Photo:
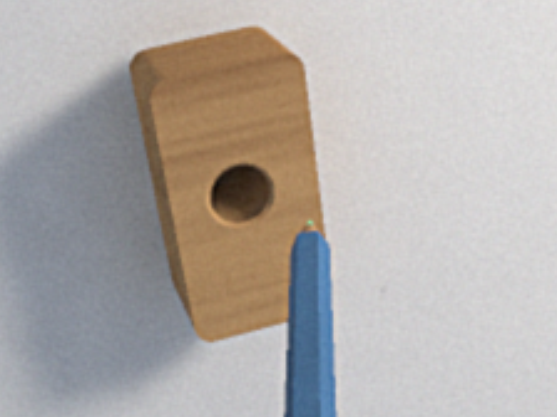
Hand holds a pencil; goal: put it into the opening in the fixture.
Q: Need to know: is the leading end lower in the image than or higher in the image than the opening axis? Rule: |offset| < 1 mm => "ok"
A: ok
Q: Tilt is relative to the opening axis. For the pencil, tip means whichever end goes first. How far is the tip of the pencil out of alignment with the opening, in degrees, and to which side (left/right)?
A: 18 degrees, right
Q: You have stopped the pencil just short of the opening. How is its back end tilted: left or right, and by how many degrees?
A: Left, 18°
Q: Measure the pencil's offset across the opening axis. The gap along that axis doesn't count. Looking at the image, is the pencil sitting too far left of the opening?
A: No
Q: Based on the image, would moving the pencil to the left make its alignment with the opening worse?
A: No
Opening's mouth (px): [241, 195]
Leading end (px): [310, 222]
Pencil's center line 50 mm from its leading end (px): [310, 330]
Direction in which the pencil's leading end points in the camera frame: [0.02, -0.56, 0.83]
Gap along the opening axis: 19.7 mm
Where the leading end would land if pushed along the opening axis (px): [284, 190]
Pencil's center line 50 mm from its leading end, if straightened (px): [395, 330]
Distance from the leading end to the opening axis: 10.5 mm
